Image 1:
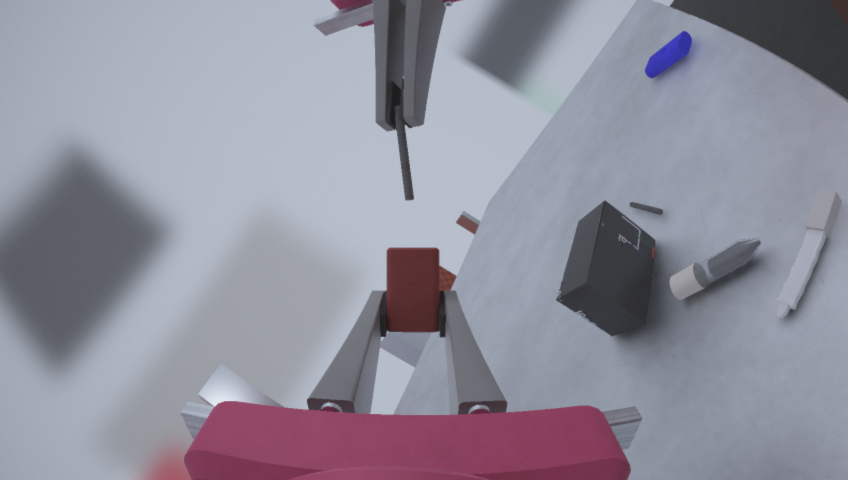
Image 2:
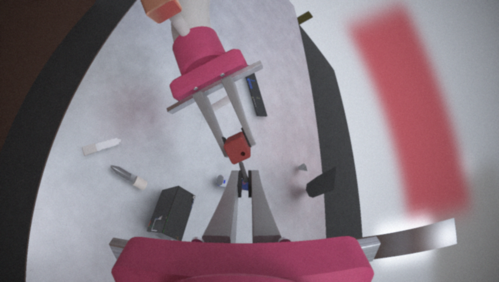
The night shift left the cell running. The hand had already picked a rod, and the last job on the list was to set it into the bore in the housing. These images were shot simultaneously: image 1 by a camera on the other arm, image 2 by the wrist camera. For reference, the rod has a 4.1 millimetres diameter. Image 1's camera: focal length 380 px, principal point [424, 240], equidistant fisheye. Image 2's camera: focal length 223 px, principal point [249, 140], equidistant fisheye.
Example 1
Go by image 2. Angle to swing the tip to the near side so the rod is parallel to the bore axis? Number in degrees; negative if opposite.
4.1

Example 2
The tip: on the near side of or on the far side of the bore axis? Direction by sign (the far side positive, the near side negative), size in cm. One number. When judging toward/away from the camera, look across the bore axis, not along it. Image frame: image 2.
0.28

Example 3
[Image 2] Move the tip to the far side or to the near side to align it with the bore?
Near side

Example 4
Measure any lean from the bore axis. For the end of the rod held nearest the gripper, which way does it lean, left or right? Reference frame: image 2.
right

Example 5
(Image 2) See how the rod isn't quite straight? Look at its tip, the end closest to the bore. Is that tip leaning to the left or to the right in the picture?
Left

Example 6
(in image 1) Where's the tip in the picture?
[409, 199]

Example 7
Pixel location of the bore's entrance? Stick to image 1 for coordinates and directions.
[404, 248]

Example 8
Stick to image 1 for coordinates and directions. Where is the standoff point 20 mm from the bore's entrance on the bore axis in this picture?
[404, 202]

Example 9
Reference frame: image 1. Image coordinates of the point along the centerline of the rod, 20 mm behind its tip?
[404, 156]

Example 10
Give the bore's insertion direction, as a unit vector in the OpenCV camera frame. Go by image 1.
[0.00, 1.00, -0.05]

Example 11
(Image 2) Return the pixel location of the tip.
[240, 163]

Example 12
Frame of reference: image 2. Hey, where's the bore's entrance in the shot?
[242, 153]

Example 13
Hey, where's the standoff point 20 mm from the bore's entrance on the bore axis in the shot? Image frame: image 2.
[242, 160]

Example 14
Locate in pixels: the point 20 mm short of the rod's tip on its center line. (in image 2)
[242, 170]

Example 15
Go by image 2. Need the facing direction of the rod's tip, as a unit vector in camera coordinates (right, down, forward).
[-0.11, -0.17, 0.98]

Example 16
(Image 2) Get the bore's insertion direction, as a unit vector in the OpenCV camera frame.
[0.00, -0.22, 0.97]

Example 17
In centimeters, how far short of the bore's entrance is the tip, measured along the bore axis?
2.16 cm

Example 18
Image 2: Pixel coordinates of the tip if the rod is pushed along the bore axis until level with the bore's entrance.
[241, 156]

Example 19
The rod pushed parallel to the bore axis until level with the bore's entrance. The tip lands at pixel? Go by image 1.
[409, 248]
